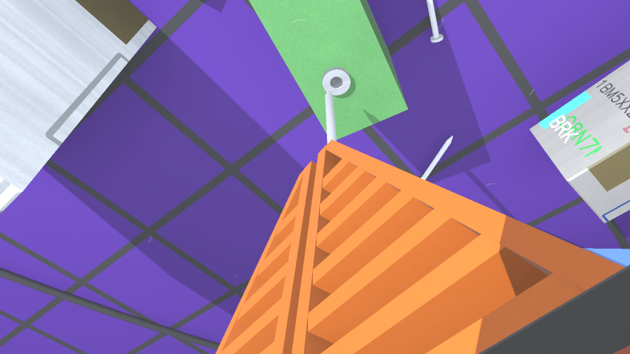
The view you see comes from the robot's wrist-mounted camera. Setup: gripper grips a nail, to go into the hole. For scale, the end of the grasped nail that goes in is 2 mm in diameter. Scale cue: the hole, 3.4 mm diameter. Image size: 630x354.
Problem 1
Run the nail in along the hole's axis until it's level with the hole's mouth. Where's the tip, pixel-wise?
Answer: [327, 76]
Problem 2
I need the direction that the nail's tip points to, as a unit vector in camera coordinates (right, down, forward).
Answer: [0.00, -0.59, 0.81]
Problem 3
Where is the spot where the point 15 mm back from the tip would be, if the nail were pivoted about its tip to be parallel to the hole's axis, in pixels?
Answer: [330, 119]
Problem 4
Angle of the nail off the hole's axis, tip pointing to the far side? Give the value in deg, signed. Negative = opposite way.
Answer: 0
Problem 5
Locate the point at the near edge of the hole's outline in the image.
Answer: [336, 77]
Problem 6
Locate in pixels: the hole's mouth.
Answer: [336, 82]
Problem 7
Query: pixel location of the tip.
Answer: [328, 90]
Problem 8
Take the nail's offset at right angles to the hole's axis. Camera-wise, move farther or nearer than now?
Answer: Farther
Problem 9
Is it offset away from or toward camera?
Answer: Toward
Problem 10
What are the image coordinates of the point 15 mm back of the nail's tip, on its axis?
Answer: [330, 119]
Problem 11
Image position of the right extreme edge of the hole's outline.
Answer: [342, 82]
